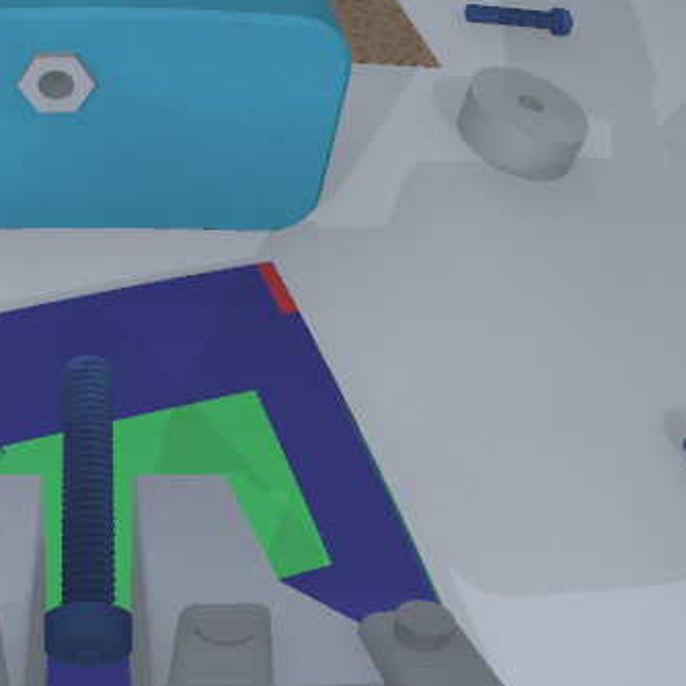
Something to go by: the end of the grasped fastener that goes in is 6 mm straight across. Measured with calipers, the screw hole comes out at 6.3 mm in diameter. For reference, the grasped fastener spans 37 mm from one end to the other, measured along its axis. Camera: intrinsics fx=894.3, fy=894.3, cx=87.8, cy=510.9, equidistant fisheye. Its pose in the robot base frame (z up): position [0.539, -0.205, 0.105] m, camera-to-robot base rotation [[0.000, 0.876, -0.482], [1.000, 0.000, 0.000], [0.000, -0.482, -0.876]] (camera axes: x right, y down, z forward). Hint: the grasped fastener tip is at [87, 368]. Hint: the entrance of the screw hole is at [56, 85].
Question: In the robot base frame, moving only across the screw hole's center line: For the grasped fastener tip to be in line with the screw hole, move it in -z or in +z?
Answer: -z
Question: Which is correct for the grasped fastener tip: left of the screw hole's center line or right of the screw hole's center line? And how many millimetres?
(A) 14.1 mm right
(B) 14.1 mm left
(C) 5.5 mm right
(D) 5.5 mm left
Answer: C
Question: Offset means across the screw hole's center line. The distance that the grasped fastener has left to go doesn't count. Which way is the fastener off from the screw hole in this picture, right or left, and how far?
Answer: Right, 5.5 mm
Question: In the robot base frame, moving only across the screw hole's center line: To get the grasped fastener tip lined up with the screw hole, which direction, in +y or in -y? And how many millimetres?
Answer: 5.5 mm -y
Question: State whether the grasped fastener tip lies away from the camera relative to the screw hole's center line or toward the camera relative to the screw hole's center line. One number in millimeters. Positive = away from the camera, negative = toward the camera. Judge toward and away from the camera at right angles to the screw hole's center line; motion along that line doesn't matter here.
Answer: -2.1
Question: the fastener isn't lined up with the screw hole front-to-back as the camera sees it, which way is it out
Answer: forward, toward the camera
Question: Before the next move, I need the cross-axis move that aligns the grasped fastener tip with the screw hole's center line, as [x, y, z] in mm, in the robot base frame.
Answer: [0.0, -5.5, -1.9]
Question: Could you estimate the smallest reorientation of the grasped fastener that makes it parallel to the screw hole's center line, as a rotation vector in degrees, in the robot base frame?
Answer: [0, 0, 0]
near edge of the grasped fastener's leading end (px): [88, 353]
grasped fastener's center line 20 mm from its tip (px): [88, 509]
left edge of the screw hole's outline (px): [37, 85]
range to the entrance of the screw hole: 16.1 cm
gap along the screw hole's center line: 65.0 mm
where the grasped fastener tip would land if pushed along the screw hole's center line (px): [87, 76]
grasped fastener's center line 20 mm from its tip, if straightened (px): [87, 509]
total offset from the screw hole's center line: 5.8 mm
